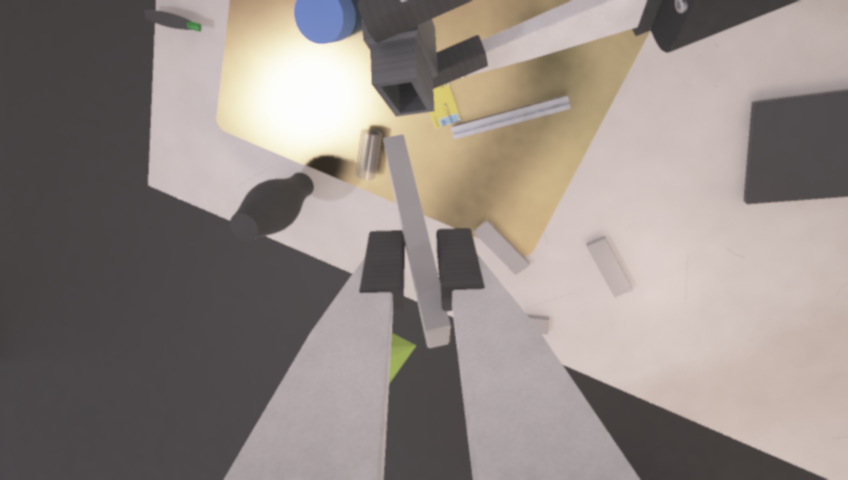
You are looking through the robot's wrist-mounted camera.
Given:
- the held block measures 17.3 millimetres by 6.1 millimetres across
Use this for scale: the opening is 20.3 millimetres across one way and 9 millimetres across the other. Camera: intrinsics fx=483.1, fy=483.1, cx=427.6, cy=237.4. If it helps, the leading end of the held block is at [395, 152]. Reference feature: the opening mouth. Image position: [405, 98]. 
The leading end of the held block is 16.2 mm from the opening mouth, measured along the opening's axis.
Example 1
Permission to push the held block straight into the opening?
Not yet. Tilt the held block's back end 9° left and 17° farther from the camera, pivoting on its leading end. Turn it 14° counterclockwise, as seen from its back end. Move the held block 3.7 mm right and 1.9 mm closer to the camera. Then slide it straight in.
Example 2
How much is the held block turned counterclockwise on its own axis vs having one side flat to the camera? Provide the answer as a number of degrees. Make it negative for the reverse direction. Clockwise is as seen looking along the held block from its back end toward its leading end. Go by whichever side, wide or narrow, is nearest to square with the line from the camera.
-3
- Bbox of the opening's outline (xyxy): [380, 81, 427, 113]
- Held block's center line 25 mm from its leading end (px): [412, 223]
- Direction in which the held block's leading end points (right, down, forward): [-0.21, -0.88, 0.42]
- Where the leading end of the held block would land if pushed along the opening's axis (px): [393, 101]
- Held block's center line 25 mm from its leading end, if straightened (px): [399, 233]
